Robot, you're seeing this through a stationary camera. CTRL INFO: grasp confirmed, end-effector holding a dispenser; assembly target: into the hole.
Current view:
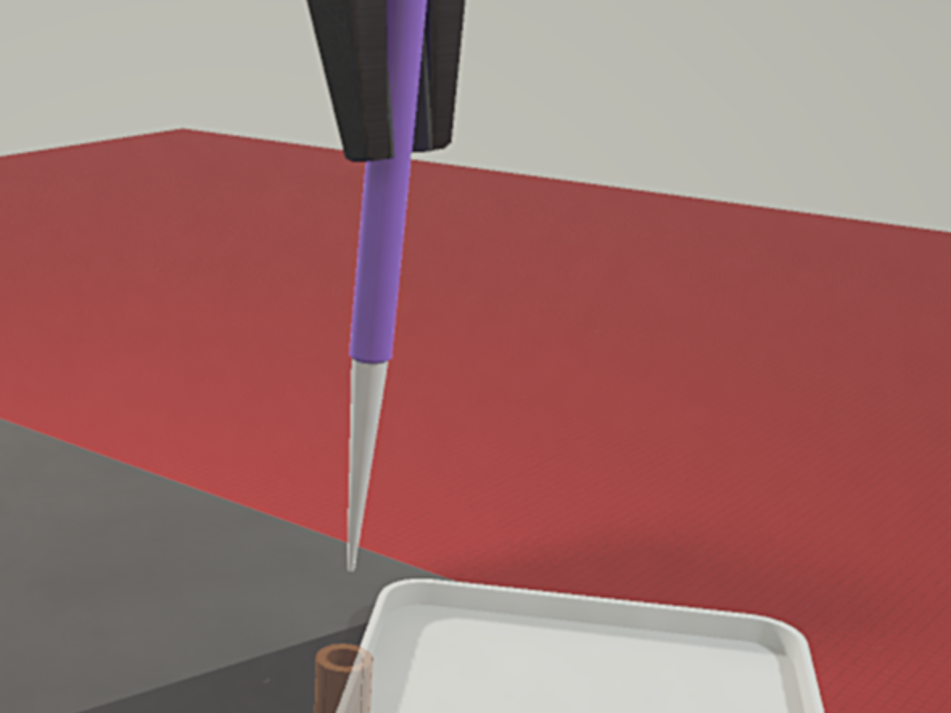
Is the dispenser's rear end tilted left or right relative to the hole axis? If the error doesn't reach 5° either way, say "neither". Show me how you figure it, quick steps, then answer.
Bottom at (350, 569)
50 mm back along its center line: (369, 364)
If it were straight, that would be at (358, 367)
The difference has a component of 10.5 px right
At about 4.49 px/mm, that's 10.5 / 4.49 = 2.3 mm
Its rear end leans asin(2.3 / 50) = 3° that way, so its bottom points left
=> neither
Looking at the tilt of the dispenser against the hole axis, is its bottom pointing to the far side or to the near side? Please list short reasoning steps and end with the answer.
If it were straight, the dispenser would be seen about 65° from end-on
It's seen about 68° from end-on
Its rear end leans 68 - 65 = 3° to the far side, so its bottom points to the near side
=> Near side
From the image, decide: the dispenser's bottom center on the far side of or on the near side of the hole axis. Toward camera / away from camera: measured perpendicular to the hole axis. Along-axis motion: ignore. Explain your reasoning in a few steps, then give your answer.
Bottom at (350, 569), hole at (344, 657)
Gap along the axis ≈ 21.5 mm
Pushed straight in, it lands at (347, 649)
Its miss has a component of 8.4 px to the far side
Scale that way ≈ 1.99 px/mm
Offset = 8.4 / 1.99 = 4.2 mm
=> Far side
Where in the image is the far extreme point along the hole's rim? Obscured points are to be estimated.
(345, 648)
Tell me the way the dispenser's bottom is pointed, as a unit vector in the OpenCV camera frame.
[-0.05, 0.93, 0.38]
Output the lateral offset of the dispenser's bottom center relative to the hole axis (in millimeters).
4.3
